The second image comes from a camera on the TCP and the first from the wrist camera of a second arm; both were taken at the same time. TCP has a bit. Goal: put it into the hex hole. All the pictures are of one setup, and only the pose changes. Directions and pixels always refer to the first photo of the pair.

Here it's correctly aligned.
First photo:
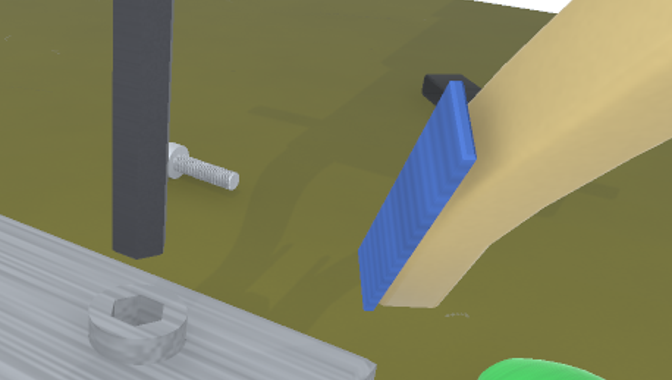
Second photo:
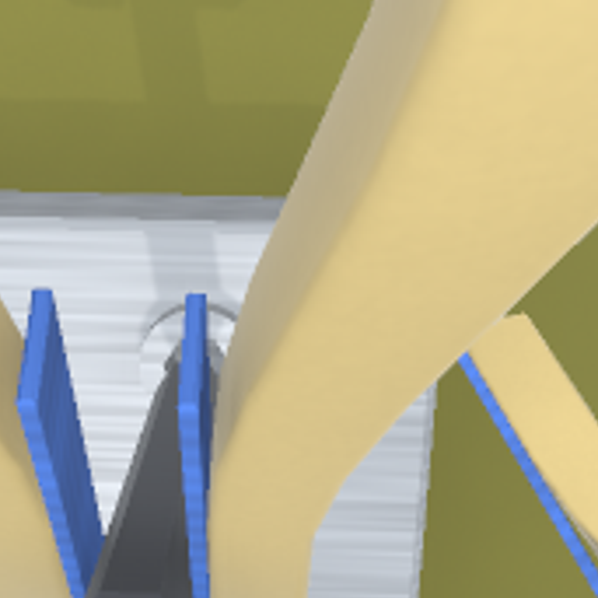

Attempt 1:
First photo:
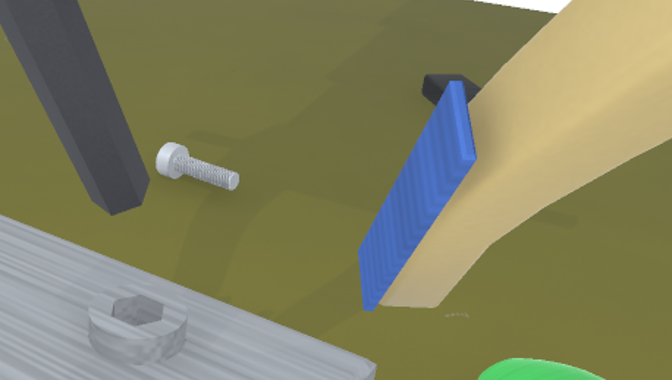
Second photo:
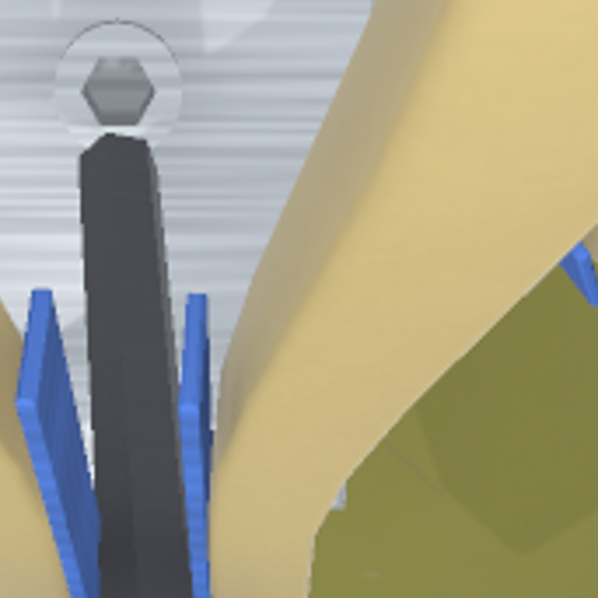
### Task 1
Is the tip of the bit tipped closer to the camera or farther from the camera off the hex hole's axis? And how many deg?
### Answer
farther, 28°
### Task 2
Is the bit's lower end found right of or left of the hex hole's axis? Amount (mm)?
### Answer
left, 2.4 mm
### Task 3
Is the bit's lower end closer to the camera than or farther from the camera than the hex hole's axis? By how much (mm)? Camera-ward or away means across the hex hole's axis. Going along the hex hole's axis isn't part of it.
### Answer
closer, 3.2 mm
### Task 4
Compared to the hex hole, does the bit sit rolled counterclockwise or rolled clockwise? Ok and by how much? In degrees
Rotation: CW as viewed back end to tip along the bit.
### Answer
clockwise, 14°

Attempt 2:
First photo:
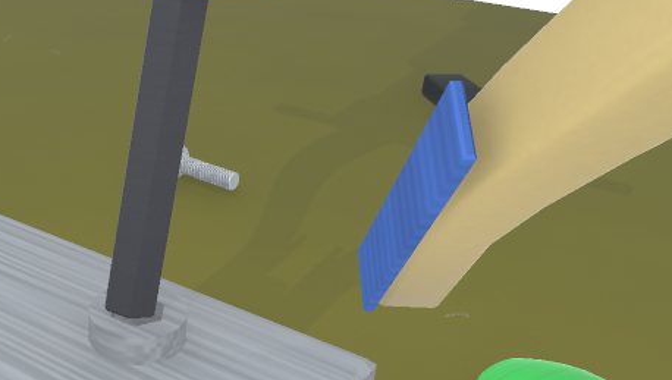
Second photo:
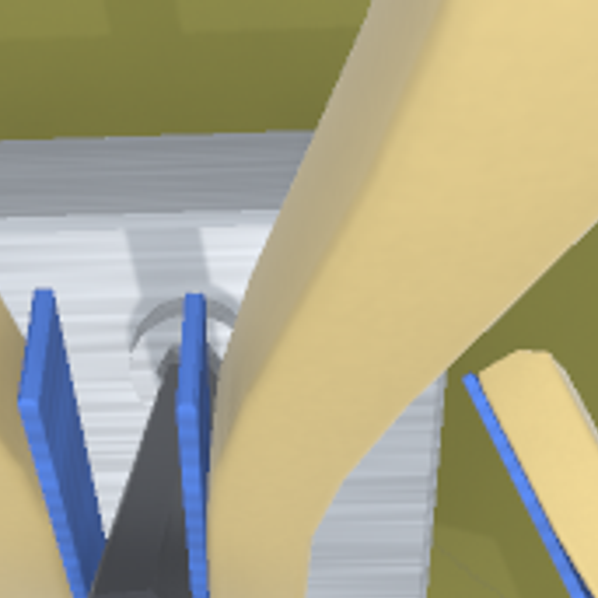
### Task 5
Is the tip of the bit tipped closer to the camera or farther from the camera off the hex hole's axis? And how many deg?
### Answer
closer, 13°
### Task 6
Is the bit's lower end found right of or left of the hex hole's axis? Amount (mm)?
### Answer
left, 1.2 mm
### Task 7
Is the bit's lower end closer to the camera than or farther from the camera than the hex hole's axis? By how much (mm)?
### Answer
closer, 1.5 mm
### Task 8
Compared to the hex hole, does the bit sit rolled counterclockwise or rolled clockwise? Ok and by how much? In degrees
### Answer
counterclockwise, 6°
